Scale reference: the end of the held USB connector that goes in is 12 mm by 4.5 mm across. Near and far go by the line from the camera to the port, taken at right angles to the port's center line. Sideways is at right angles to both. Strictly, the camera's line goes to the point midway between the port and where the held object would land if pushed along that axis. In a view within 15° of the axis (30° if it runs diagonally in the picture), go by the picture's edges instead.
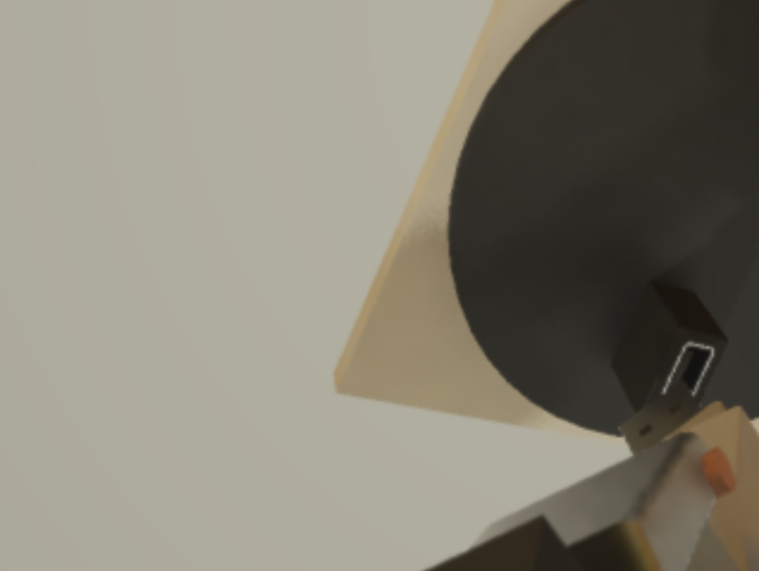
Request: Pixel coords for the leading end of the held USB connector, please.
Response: (657, 412)
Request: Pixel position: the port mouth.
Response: (684, 380)
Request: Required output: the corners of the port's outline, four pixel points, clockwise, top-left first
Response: (687, 343), (713, 349), (681, 416), (655, 411)
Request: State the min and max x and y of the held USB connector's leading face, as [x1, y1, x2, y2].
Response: [617, 378, 696, 447]
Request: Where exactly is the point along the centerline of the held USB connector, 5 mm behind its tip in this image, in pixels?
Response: (666, 428)
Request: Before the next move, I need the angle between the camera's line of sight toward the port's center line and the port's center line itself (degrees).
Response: 40 deg
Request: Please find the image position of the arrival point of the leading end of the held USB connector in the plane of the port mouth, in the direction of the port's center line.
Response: (640, 381)
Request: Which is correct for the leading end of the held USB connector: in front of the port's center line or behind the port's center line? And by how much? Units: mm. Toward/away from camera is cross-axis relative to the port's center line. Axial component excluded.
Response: In front, 5 mm
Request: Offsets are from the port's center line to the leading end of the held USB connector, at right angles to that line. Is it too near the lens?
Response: Yes
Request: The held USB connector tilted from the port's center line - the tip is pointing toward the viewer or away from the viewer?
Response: Away
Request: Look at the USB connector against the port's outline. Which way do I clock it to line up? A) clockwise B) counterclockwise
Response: B
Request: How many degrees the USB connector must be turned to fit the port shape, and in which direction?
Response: 37° counterclockwise
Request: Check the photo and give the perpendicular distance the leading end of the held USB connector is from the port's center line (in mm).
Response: 8 mm
